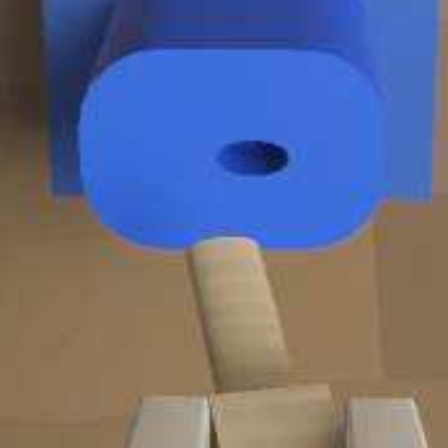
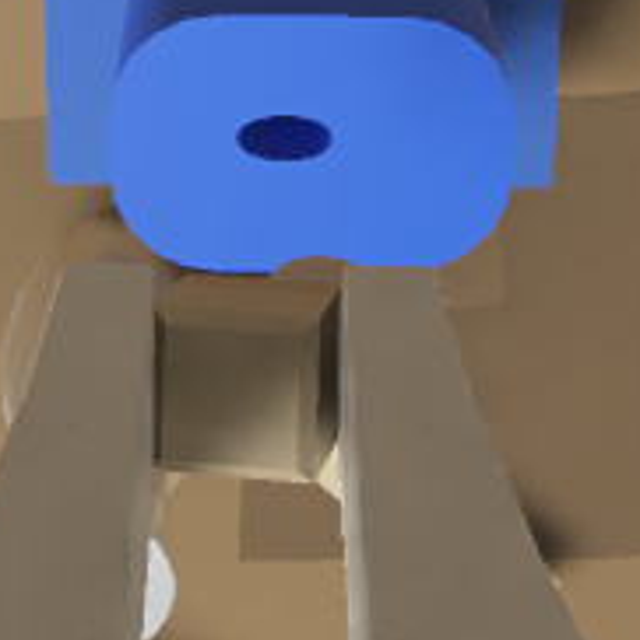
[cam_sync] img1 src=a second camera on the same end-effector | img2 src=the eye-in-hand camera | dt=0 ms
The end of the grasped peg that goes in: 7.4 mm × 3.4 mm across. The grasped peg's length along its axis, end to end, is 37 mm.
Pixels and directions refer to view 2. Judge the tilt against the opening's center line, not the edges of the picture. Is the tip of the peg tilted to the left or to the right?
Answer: The tip is tilted to the right.
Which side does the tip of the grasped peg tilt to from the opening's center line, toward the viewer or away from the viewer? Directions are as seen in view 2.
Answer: away
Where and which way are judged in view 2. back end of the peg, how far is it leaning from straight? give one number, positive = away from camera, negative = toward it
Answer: -15°
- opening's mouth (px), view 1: (252, 158)
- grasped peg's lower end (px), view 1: (222, 250)
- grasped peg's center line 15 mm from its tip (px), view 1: (246, 349)
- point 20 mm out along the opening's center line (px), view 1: (249, 226)
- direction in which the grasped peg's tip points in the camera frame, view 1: [-0.17, -0.58, 0.80]
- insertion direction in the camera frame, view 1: [0.01, -0.36, 0.93]
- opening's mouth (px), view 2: (284, 138)
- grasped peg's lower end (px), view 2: (322, 277)
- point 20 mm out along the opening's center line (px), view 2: (287, 237)
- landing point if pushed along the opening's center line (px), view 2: (314, 140)
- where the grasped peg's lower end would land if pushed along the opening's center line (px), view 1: (230, 156)
